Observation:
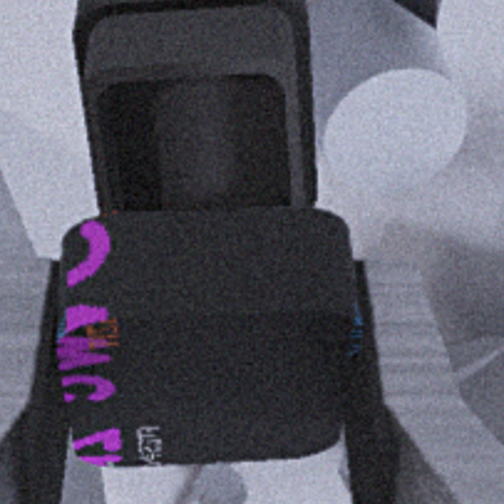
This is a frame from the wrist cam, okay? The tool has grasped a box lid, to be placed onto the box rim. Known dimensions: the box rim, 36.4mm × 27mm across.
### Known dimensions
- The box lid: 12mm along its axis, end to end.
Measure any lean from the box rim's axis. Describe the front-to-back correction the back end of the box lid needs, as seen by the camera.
Leaning toward the camera
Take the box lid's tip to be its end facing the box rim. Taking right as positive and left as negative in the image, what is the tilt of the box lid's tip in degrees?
-2.8°
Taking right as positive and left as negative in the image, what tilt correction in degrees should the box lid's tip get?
2.8°
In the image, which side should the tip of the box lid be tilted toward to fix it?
Right
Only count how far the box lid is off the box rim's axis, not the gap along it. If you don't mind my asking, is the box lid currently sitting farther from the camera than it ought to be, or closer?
farther
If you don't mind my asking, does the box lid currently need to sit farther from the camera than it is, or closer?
closer
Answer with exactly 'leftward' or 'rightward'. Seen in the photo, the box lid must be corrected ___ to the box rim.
leftward
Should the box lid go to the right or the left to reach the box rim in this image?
The left
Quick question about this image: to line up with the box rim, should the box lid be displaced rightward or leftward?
It should be displaced leftward.
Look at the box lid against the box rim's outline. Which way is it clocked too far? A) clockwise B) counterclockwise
A
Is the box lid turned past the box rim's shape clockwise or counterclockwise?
clockwise
